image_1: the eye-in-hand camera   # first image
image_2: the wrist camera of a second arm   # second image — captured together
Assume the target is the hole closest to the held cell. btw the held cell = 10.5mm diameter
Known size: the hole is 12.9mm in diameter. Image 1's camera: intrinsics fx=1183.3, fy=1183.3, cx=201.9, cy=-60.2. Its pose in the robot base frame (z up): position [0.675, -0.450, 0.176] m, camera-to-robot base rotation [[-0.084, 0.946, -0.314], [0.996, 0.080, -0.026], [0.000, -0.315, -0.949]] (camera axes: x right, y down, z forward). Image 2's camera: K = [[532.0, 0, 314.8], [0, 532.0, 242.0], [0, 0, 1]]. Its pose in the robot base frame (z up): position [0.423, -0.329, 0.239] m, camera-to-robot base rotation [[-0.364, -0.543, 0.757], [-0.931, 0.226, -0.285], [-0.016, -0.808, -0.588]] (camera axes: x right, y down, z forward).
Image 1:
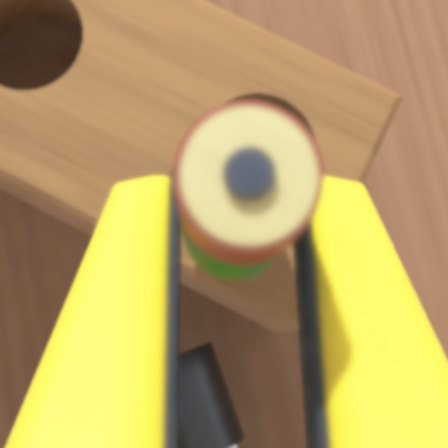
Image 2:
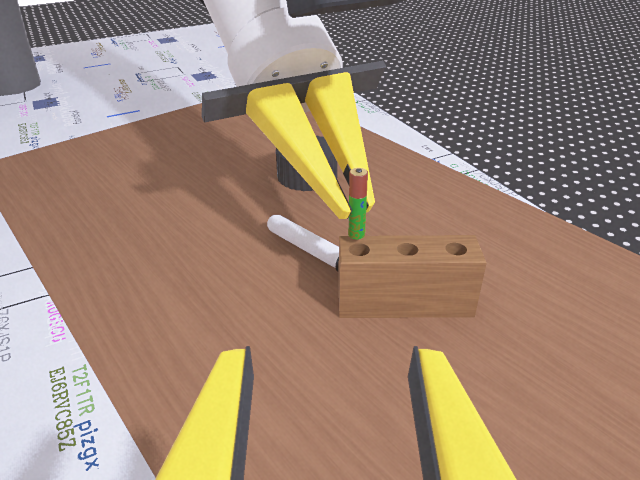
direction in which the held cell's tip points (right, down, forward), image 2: [0.02, 0.81, 0.59]
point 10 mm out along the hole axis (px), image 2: x=359, y=236
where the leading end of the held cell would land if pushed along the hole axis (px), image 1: x=232, y=232
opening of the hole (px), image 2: x=359, y=249
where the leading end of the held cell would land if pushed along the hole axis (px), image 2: x=356, y=240

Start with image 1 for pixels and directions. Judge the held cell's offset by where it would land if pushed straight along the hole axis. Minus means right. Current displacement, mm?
3 mm

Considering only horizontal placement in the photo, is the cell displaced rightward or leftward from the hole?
It's displaced leftward.
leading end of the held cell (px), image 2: x=356, y=234
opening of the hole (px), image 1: x=258, y=150
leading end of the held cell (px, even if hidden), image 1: x=233, y=228
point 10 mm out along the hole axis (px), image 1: x=262, y=136
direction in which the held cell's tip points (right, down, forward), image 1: [0.00, 0.32, 0.95]
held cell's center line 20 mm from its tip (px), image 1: x=238, y=209

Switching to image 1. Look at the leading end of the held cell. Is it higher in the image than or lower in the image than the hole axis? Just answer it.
lower

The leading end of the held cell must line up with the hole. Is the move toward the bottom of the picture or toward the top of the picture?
up
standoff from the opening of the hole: 5 mm
